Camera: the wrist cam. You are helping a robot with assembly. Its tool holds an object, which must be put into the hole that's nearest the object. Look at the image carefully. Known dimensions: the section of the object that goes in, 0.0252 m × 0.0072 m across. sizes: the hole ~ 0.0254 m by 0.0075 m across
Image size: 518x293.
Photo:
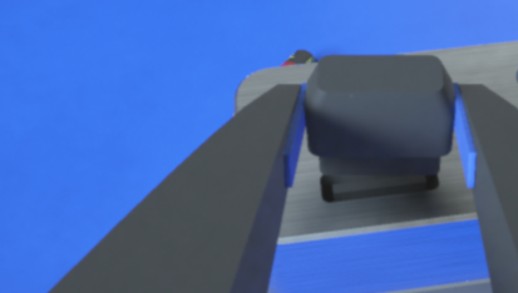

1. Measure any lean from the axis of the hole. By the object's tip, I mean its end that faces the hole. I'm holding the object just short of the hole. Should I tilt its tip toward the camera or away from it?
Away from the camera.
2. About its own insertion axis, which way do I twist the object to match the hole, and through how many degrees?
Counterclockwise, through 8.1 degrees.
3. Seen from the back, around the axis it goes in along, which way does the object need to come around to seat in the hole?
Counterclockwise
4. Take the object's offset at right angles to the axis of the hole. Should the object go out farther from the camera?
No
